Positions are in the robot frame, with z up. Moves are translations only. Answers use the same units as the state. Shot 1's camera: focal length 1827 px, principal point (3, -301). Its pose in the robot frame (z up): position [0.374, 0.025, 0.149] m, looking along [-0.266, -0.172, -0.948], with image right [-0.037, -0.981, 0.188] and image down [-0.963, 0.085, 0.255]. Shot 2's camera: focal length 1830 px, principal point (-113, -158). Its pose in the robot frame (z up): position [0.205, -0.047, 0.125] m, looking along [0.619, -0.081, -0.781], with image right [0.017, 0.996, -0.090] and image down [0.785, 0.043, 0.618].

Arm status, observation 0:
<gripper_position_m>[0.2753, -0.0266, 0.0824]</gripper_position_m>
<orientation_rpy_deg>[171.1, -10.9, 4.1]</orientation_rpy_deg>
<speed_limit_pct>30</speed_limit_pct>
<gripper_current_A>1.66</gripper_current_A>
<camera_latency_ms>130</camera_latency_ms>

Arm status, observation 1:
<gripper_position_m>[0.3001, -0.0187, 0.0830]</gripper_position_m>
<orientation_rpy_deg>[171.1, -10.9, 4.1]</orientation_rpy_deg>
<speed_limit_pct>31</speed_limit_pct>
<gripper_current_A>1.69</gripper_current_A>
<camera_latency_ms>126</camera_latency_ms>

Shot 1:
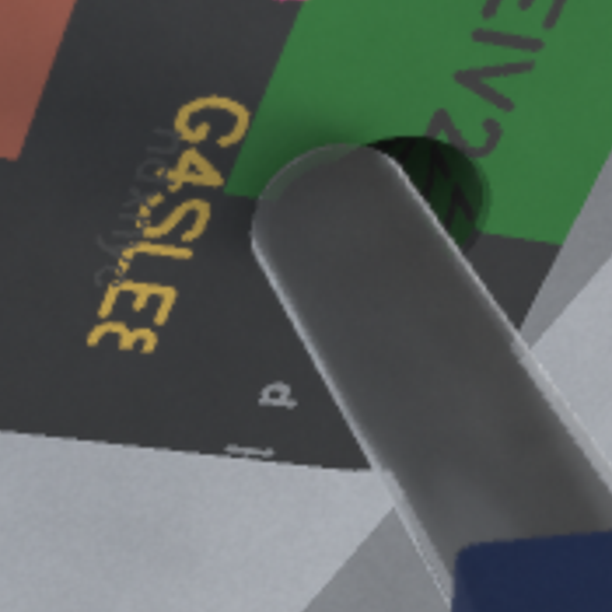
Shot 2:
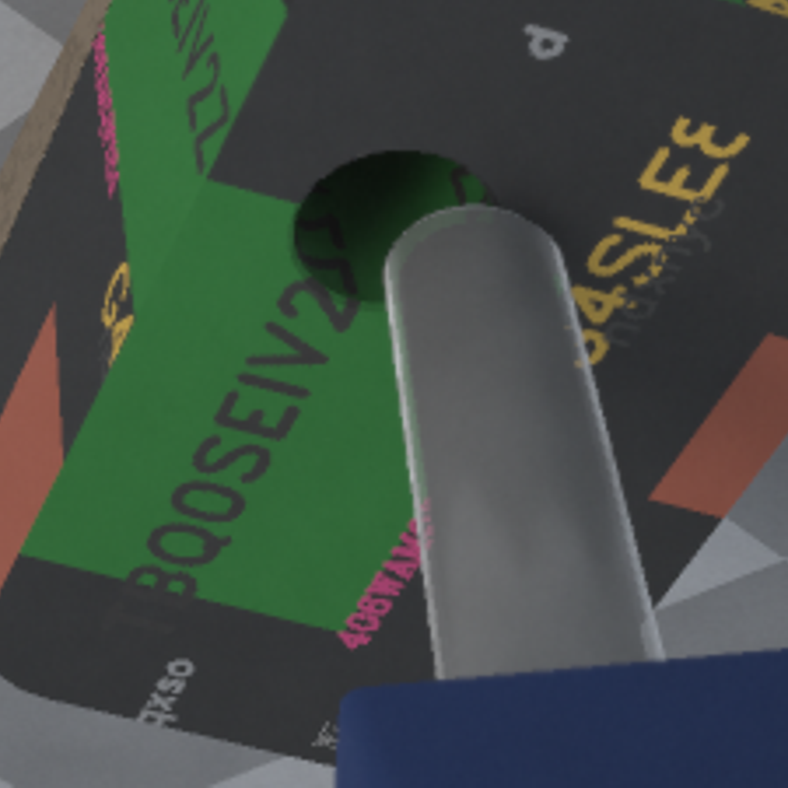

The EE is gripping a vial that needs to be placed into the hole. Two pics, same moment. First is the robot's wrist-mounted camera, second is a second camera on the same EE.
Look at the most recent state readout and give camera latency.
126 ms

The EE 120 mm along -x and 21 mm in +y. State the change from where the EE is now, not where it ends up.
[-0.1200, 0.0210, 0.0000]
